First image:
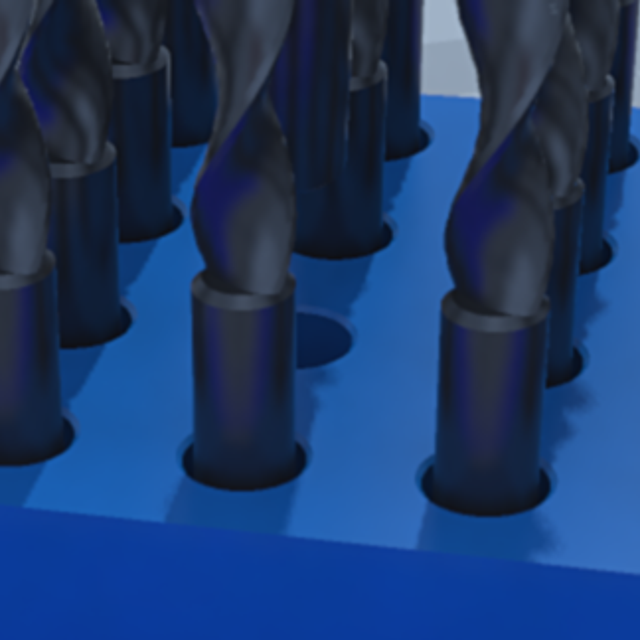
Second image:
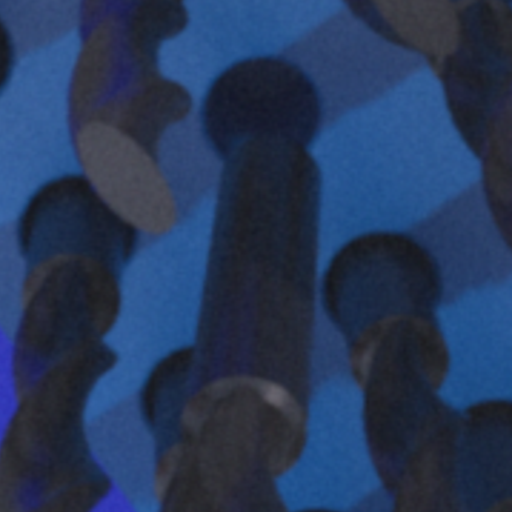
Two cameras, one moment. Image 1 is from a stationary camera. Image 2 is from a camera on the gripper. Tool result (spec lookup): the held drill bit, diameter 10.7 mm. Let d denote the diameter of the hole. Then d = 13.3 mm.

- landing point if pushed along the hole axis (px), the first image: (294, 336)
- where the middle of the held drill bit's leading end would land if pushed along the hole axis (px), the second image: (262, 116)
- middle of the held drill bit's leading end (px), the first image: (295, 169)
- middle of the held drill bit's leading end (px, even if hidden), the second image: (271, 177)
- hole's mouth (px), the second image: (262, 115)
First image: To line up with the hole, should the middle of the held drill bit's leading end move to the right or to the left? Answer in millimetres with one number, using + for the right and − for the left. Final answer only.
-0.1
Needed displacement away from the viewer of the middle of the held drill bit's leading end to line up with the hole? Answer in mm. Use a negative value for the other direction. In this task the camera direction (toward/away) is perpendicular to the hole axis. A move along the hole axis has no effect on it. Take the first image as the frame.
0.0
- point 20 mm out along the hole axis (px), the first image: (294, 175)
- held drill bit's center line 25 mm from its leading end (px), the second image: (258, 297)
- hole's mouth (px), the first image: (292, 336)
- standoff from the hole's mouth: 20.8 mm
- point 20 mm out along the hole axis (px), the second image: (270, 173)
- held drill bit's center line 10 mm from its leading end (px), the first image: (298, 91)
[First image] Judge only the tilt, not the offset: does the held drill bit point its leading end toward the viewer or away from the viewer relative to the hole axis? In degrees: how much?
9° away
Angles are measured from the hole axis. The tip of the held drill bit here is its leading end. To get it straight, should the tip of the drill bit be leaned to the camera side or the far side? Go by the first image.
Lean it 9° to the camera side.
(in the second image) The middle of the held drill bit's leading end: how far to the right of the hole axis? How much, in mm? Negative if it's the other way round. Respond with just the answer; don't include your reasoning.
0.1
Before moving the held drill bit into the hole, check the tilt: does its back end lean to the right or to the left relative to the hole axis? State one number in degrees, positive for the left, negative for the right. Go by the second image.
7
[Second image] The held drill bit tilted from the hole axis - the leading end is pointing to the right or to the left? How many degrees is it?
7° right
